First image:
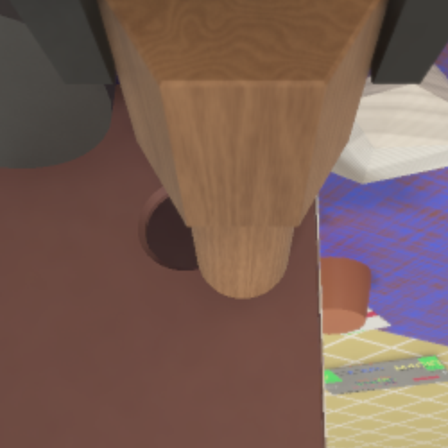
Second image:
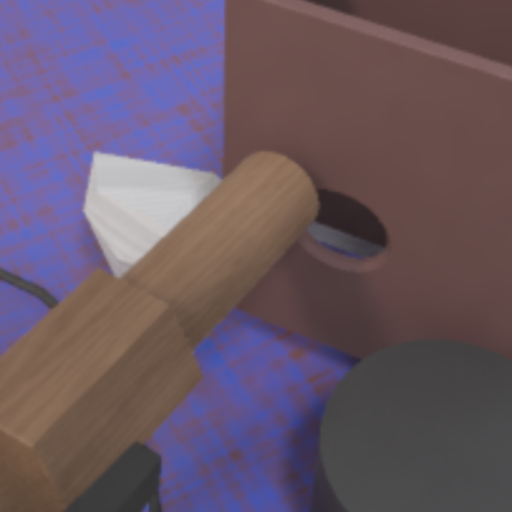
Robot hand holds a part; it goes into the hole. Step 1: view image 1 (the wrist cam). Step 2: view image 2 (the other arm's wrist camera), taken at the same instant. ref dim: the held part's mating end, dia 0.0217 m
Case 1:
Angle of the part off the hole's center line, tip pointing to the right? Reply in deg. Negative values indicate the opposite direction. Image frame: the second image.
9
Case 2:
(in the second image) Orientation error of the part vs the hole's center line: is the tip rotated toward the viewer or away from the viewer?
Away
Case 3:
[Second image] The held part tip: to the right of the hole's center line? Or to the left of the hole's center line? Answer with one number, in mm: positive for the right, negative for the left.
-17.1
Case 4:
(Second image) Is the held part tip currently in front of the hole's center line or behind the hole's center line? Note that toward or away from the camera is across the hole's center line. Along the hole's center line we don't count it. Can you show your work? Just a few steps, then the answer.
The second image: tip at (278, 191), hole at (338, 231)
The first image: tip at (242, 254), hole at (190, 222)
Let g be the gap along the axis, d the offset away from the second image's camera, and s the offset to the right in the second image
s ≈ -17.1 mm
In the second image it looks -1.2 mm out along the axis: 0.78 g + 0.63 d + 0.02 s = -1.2
In the first image it looks 9.1 mm across the axis (right is positive): 0.61 d - 0.79 s = 9.1
Solving: g = 4.7 mm, d = -7.2 mm
Final answer: In front
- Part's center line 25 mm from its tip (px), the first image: (242, 215)
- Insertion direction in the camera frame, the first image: [0.12, 0.50, 0.86]
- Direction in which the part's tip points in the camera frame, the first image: [0.00, 0.38, 0.93]
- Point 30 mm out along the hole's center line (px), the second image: (287, 321)
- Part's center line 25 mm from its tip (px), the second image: (220, 249)
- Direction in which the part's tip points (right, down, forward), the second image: [0.52, -0.52, 0.68]
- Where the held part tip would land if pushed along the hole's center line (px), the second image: (287, 177)
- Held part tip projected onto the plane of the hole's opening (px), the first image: (245, 263)
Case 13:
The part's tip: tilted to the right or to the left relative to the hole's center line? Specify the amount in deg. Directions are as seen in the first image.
4° left
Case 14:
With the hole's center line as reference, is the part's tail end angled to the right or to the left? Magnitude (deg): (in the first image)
4° right
